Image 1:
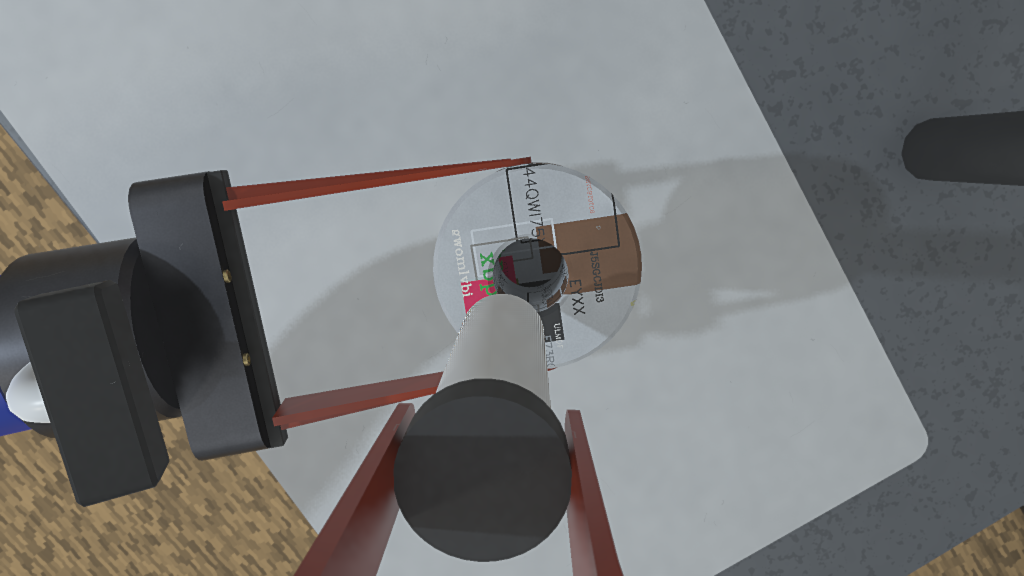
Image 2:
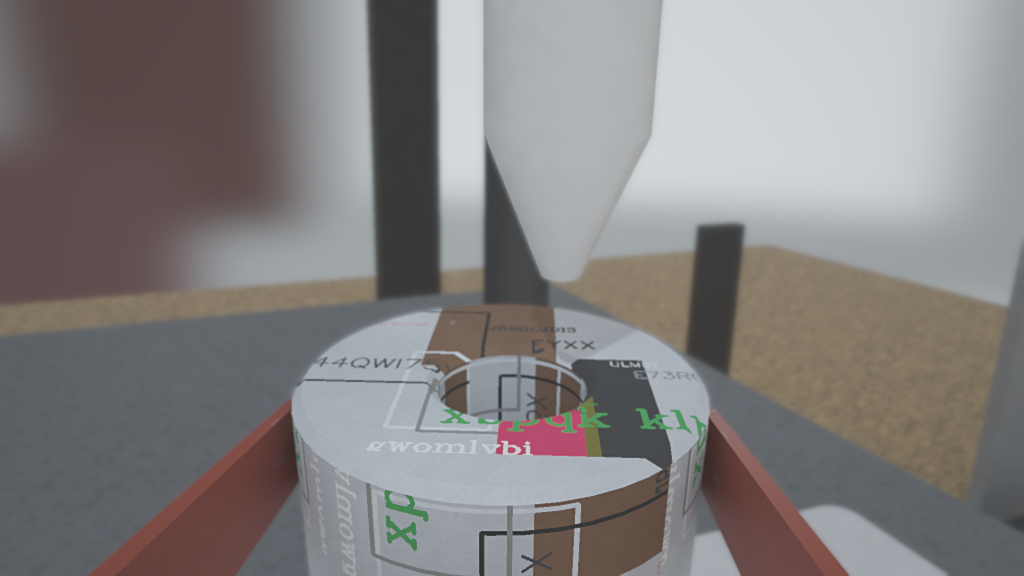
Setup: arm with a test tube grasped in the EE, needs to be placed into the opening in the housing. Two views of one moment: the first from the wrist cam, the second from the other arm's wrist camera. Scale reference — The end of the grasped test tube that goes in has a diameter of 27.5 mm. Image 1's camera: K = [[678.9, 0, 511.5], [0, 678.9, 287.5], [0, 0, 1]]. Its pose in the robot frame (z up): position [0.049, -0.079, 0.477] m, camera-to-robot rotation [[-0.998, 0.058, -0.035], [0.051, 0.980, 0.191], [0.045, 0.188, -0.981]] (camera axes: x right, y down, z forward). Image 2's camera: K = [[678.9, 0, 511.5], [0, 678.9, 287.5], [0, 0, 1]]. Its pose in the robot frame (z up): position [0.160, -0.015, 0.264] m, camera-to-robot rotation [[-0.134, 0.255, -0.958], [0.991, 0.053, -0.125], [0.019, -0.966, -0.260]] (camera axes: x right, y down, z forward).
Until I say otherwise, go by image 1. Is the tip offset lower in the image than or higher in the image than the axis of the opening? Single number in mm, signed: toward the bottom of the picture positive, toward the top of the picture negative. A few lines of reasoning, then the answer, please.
Tip at (504, 316), opening at (530, 276)
Gap along the axis ≈ 25.5 mm
Pushed straight in, it lands at (507, 301)
Its miss has a component of 25.0 px toward the bottom of the picture
Scale that way ≈ 2.45 px/mm
Offset = 25.0 / 2.45 = 10.2 mm
So: 10.2

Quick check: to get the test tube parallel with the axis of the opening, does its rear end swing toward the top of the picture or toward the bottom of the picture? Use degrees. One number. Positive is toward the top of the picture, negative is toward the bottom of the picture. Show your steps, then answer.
Tip at (504, 316)
50 mm back along its center line: (499, 357)
If it were straight, that would be at (499, 356)
The difference has a component of 1.2 px toward the bottom of the picture
At about 3.28 px/mm, that's 1.2 / 3.28 = 0.4 mm
Its rear end leans asin(0.4 / 50) = 0° that way
So: 0
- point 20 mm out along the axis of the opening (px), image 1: (530, 286)
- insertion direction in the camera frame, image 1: [0.02, -0.19, 0.98]
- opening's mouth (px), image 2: (511, 377)
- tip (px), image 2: (560, 275)
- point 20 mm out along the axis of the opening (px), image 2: (512, 284)
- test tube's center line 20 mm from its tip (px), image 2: (565, 161)
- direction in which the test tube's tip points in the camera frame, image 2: [-0.02, 0.95, 0.33]
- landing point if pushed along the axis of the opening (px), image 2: (556, 404)
